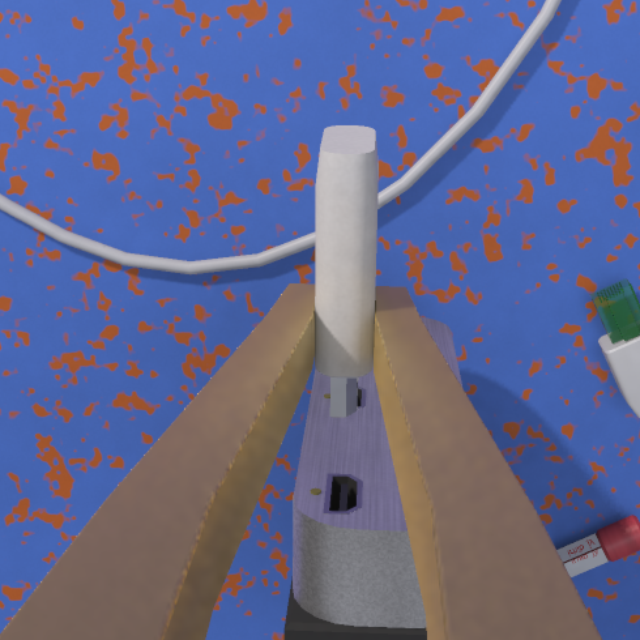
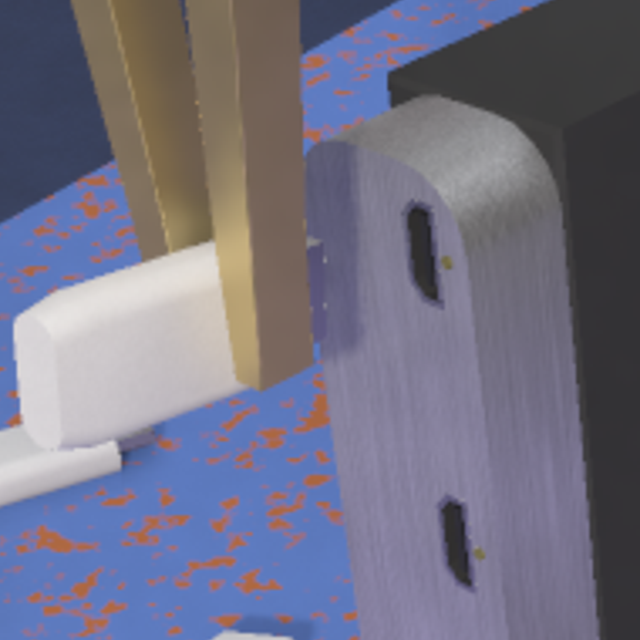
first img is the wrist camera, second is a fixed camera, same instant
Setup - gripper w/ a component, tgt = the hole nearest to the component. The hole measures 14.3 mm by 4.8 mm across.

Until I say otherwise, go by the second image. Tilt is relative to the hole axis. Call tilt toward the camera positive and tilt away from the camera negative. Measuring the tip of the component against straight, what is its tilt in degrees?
-4°
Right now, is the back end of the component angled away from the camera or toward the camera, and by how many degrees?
Toward the camera, 4 degrees
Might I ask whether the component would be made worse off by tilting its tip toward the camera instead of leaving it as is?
No
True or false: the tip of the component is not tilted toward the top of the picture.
True
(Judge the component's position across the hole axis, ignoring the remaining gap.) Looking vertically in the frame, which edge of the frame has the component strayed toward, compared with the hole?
The top edge
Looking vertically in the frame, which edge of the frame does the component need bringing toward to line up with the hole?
The bottom edge
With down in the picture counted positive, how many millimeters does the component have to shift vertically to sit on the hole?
2 mm
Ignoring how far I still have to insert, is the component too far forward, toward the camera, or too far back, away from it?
It's too far forward.
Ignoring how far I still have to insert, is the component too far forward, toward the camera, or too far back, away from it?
It's too far forward.
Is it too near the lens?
Yes
